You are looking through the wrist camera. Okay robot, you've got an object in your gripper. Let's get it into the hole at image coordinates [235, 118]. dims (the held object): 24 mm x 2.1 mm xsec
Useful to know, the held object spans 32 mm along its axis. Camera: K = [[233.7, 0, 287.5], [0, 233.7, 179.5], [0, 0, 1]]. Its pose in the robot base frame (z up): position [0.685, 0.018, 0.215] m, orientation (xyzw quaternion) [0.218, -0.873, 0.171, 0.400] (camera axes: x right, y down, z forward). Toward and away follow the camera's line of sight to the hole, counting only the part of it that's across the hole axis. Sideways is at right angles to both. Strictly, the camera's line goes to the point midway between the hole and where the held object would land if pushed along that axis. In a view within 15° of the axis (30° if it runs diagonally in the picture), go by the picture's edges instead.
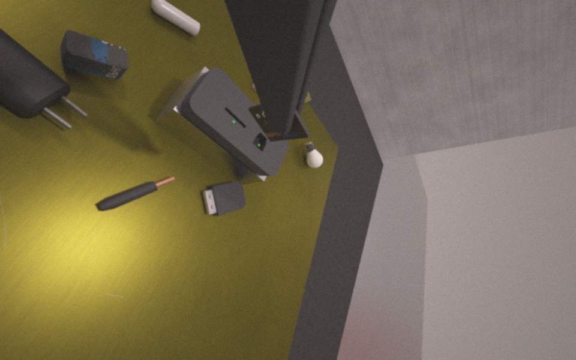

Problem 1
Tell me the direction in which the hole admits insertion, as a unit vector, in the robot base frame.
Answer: [0.00, -0.17, -0.99]
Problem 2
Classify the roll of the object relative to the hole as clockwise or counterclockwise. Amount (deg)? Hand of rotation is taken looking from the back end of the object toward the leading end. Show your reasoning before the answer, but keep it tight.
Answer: Across its leading end, its midline runs from (248, 108) to (271, 140)
Matched to the hole, that would run from (246, 111) to (272, 137)
So it's rolled about 12° clockwise
Answer: 12° clockwise
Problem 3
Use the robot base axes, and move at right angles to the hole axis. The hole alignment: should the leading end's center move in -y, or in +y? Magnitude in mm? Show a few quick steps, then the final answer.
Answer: Move down in the image ≈ -8.9 mm, along [-0.80, 0.60, -0.10]
Move away from the camera ≈ 32.6 mm, along [-0.61, -0.78, 0.14]
y: -8.9 × 0.6 + 32.6 × -0.78 = -30.8 mm
Answer: 30.8 mm -y
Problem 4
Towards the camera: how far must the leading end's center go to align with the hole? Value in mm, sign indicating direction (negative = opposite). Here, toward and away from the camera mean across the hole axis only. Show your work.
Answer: Leading end at (260, 125), hole at (235, 118)
Gap along the axis ≈ 67.4 mm
Pushed straight in, it lands at (206, 136)
Its miss has a component of 33.5 px towards the camera
Scale that way ≈ 1.03 px/mm
Offset = 33.5 / 1.03 = 32.5 mm
Answer: -32.5
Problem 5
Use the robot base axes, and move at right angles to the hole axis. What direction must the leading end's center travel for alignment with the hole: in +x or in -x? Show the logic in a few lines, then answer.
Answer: Move down in the image ≈ -8.9 mm, along [-0.80, 0.60, -0.10]
Move away from the camera ≈ 32.6 mm, along [-0.61, -0.78, 0.14]
x: -8.9 × -0.8 + 32.6 × -0.61 = -12.8 mm
Answer: -x
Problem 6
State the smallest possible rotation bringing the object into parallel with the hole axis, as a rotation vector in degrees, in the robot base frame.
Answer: [2, -1, 0]
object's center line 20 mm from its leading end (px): (283, 120)
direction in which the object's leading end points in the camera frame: [-0.70, -0.05, 0.72]
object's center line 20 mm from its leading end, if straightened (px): (283, 119)
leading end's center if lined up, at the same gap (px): (291, 102)
